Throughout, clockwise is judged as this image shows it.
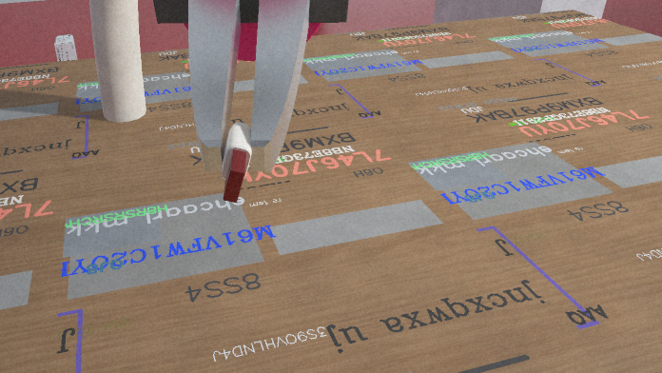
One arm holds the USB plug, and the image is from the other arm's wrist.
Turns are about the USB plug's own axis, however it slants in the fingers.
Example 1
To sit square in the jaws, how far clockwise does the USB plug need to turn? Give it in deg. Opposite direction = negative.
-15
